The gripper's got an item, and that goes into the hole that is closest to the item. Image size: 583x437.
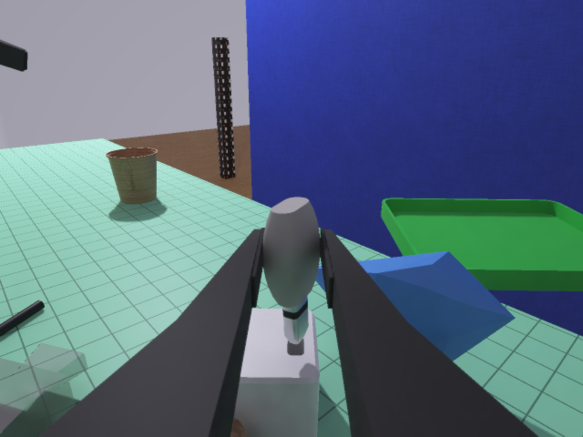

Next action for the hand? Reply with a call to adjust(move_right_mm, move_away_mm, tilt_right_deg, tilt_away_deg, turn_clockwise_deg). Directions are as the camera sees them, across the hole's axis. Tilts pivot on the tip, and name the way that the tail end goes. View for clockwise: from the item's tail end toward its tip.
adjust(-0.4, 4.3, 3, 0, -29)
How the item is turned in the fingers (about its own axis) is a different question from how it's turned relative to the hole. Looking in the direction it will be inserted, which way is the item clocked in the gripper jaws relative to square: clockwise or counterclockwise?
Clockwise
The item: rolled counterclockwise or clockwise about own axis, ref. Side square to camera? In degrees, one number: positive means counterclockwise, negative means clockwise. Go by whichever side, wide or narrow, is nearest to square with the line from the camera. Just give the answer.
-30
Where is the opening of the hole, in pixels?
[295, 345]
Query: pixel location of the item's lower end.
[297, 338]
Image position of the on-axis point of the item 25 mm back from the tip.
[294, 278]
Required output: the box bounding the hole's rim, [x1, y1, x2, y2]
[287, 336, 304, 355]
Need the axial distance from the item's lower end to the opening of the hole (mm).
7.0
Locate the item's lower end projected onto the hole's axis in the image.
[296, 330]
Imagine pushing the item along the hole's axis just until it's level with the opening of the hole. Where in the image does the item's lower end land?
[296, 353]
